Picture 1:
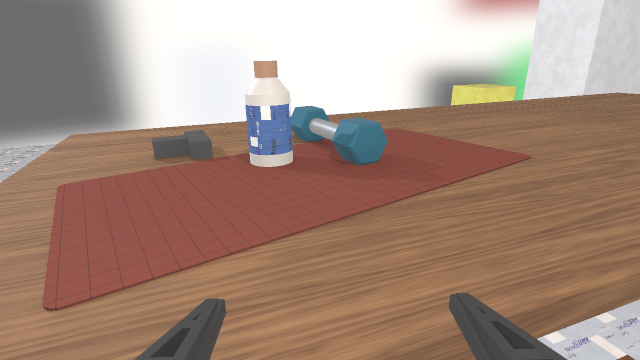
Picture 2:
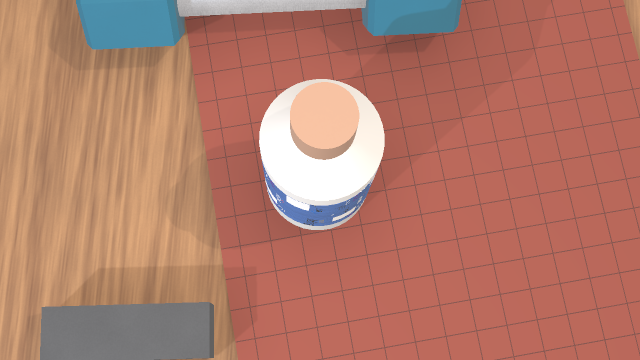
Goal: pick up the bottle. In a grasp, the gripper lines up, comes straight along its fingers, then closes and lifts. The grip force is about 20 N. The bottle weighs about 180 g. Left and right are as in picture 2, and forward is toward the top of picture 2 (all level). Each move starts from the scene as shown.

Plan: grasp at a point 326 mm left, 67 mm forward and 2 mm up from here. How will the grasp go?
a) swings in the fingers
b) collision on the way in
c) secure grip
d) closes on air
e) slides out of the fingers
e

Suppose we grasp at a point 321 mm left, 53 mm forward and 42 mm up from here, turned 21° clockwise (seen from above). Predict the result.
The fingers miss it, and close on air.

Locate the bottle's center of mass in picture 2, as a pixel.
[319, 157]
